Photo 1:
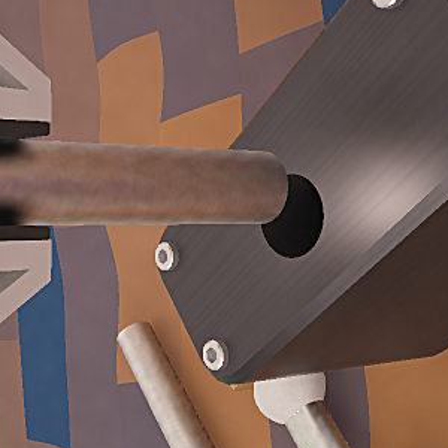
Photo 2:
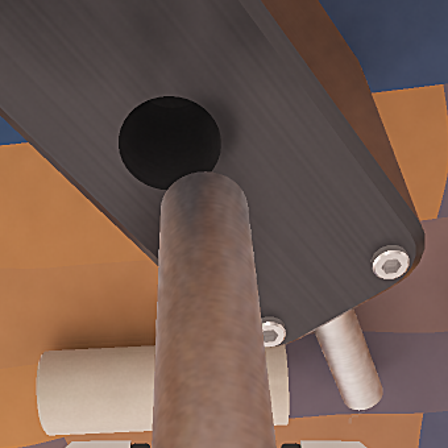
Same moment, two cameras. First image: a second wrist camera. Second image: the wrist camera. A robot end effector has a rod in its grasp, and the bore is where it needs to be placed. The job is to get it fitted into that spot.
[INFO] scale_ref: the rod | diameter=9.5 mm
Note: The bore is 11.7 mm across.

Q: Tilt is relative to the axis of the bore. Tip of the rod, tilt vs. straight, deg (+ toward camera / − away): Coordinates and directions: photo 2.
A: -1.8°

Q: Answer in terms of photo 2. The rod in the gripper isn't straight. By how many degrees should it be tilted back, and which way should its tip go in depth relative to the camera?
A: 1.8°, tip toward the camera

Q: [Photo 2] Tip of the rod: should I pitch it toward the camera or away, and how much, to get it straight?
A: Toward, 1.8°

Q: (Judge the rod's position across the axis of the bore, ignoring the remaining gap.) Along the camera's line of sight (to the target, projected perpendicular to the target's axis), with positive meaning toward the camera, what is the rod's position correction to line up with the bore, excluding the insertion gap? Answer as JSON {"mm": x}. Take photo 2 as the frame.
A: {"mm": 3.1}

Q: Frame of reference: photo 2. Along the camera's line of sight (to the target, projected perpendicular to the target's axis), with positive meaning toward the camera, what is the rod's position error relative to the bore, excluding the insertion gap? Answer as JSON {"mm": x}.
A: {"mm": -3.1}

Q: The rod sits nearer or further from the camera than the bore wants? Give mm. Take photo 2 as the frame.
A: Further, 3.1 mm.

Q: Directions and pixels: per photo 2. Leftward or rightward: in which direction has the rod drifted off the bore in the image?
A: Rightward

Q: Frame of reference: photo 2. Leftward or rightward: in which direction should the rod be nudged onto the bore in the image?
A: Leftward

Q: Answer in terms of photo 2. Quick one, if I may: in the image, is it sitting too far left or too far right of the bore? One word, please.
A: right
